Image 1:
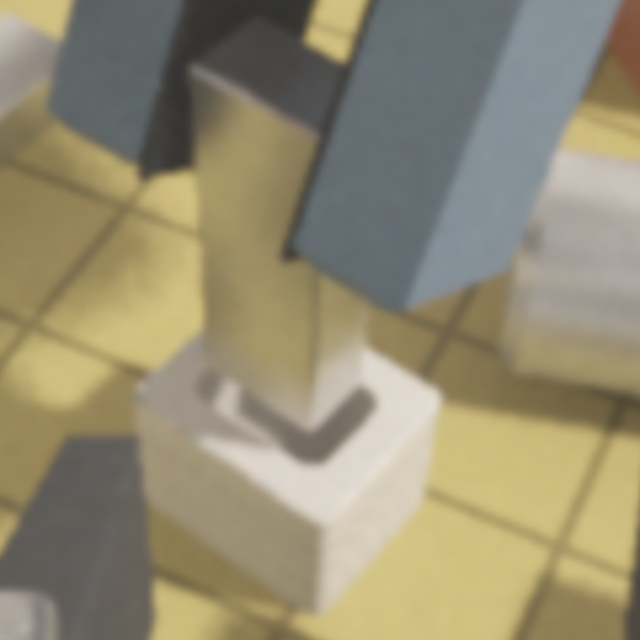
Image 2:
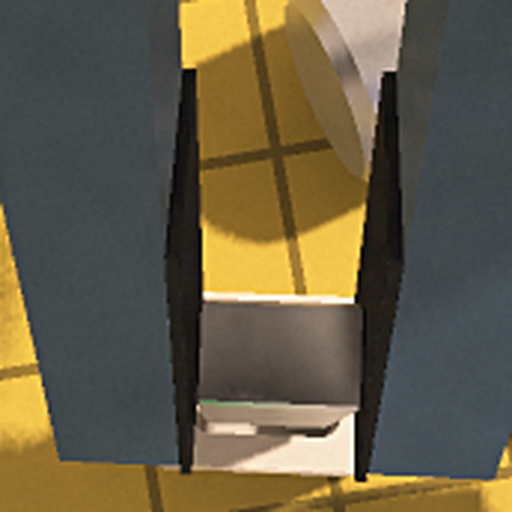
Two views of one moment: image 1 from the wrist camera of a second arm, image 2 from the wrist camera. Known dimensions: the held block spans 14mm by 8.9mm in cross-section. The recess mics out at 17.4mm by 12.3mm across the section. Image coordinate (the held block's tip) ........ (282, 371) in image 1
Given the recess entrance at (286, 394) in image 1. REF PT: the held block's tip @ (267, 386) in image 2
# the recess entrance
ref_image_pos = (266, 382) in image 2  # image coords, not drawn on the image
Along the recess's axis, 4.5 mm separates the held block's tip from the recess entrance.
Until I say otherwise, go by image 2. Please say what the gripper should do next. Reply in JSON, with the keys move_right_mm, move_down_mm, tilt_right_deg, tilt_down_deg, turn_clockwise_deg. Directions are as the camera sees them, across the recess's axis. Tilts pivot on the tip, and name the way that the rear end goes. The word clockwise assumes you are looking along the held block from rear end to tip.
{"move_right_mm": 0.1, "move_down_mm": -0.7, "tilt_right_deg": 0, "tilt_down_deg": 0, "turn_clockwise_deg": 0}

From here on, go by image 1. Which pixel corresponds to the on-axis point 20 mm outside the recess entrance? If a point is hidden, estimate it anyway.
(290, 265)

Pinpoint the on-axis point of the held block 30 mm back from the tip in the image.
(286, 154)

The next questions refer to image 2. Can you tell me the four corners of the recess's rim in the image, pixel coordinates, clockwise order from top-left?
(194, 327), (343, 333), (339, 438), (189, 431)

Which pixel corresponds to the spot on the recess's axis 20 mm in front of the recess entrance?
(273, 368)

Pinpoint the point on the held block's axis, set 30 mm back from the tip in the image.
(276, 363)

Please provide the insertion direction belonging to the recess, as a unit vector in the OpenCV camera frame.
[0.06, 0.10, 0.99]

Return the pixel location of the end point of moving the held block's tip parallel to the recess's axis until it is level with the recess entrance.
(266, 388)

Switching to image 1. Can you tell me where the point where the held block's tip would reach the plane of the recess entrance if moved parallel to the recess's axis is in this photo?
(282, 398)
